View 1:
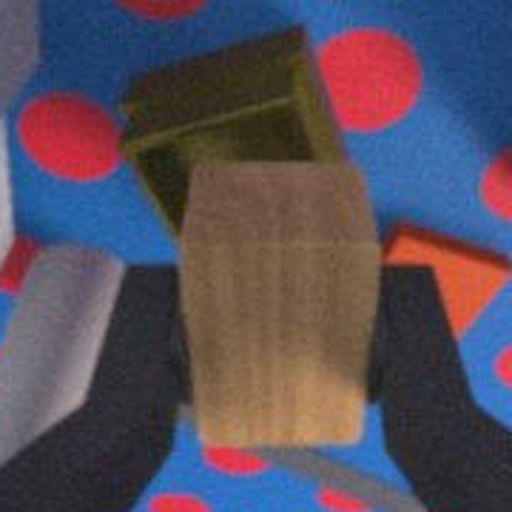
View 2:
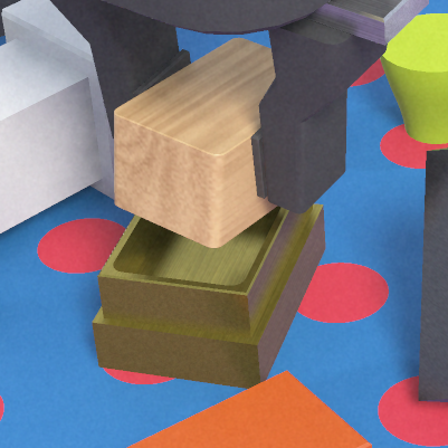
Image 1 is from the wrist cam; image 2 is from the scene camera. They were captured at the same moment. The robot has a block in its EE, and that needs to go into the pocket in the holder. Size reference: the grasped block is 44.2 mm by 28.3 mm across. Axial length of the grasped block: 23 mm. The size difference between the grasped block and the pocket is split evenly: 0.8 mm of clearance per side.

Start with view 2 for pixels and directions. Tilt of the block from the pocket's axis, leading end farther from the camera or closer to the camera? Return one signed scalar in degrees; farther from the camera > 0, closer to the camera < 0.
-1
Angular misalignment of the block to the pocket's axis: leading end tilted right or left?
left
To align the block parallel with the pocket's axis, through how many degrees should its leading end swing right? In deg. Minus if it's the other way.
6
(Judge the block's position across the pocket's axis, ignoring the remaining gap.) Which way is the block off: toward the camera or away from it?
Toward the camera, 3.5 mm.
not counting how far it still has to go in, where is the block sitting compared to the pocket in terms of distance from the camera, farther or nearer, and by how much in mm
nearer, 3.5 mm
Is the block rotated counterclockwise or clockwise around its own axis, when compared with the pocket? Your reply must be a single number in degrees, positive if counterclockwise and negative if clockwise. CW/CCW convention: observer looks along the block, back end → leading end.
-19
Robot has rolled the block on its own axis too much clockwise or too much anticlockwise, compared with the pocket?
clockwise
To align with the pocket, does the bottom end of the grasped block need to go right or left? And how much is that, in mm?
left, 4.6 mm
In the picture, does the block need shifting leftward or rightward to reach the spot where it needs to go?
It needs shifting leftward.
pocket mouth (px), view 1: [251, 227]
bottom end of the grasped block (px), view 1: [277, 265]
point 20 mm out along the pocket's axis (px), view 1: [241, 302]
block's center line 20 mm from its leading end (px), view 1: [279, 345]
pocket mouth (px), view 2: [207, 218]
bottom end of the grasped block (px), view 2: [225, 184]
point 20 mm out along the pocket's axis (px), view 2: [199, 142]
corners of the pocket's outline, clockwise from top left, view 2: [177, 156], [299, 169], [241, 287], [108, 270]
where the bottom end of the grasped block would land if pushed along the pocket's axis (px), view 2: [228, 225]
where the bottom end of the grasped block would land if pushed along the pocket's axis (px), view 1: [281, 226]
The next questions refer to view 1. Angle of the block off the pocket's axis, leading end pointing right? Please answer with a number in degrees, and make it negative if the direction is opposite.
-4
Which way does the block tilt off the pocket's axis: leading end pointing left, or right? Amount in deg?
left, 4 degrees
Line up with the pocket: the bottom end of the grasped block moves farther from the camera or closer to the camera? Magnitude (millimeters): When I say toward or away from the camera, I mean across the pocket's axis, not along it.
farther, 0.9 mm
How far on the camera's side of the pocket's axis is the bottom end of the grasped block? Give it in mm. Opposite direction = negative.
0.9
